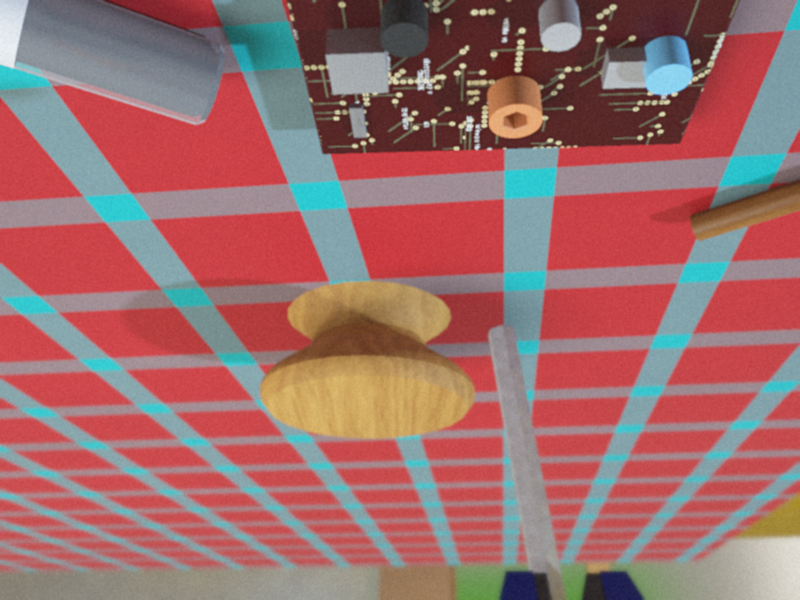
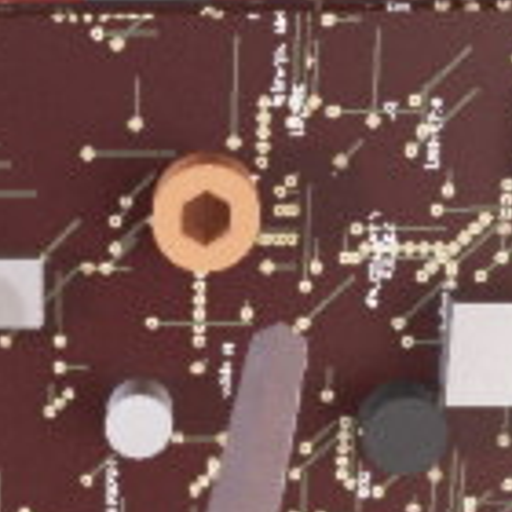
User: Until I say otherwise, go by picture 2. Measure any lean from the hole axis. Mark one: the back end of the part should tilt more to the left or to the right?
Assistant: right
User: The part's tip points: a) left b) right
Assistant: b
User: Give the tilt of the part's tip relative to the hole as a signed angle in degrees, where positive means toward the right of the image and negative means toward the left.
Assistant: +6°
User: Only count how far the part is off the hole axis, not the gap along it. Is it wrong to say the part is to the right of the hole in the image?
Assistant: No
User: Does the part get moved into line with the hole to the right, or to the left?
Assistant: left
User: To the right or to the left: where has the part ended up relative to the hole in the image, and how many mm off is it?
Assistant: To the right, 4.5 mm
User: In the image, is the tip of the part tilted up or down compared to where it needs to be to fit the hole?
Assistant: up
